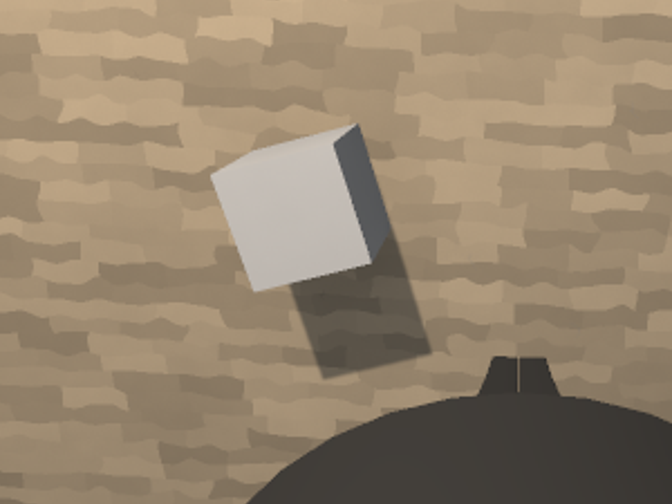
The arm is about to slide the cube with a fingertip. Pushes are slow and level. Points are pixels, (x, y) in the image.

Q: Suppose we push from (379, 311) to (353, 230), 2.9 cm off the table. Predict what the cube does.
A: It slides, and turns counterclockwise by about 15° (seen from above).
